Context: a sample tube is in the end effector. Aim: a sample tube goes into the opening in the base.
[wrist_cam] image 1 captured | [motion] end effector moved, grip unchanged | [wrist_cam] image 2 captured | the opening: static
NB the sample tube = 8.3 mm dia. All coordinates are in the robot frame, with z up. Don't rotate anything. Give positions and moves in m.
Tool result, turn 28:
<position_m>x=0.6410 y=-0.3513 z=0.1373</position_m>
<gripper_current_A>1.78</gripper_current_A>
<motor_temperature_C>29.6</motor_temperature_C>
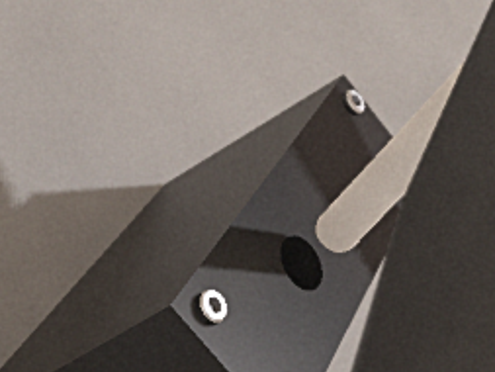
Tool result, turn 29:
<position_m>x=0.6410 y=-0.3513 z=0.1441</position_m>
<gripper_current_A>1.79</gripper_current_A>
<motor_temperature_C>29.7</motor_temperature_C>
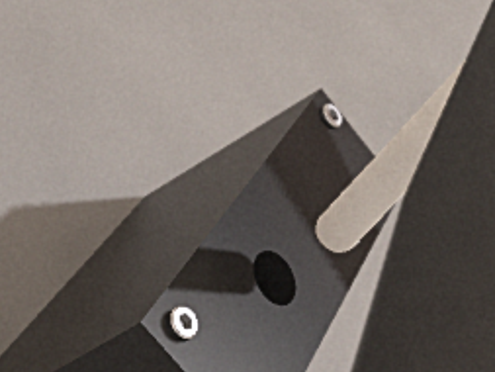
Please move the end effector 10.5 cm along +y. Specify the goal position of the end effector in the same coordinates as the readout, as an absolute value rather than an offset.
x=0.6410 y=-0.2463 z=0.1441

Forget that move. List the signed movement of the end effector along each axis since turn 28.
x=0.0000 y=0.0000 z=0.0068
